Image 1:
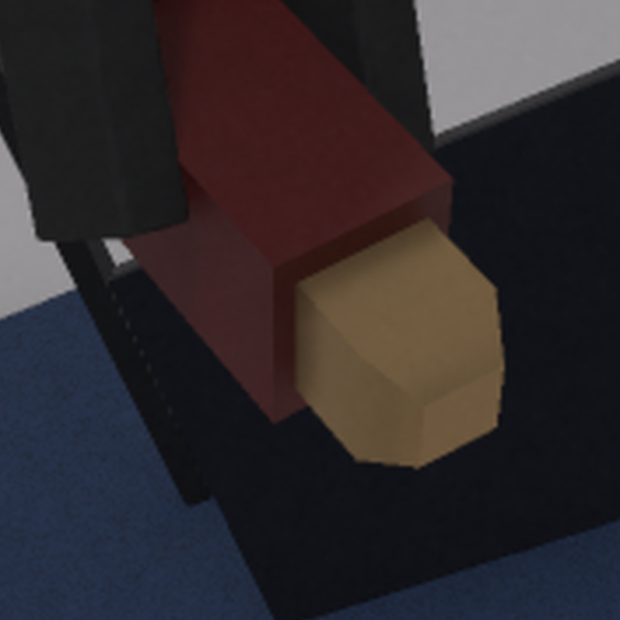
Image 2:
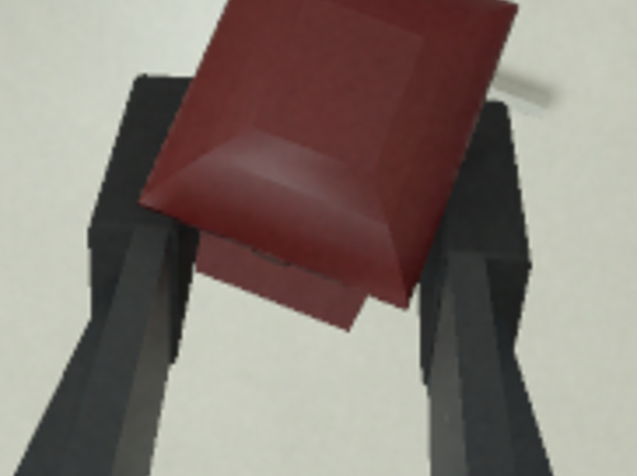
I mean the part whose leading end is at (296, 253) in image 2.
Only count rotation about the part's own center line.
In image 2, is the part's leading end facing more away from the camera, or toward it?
away

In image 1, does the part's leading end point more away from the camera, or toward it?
toward

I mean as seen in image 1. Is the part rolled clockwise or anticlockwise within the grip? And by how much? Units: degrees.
16.7 degrees anticlockwise
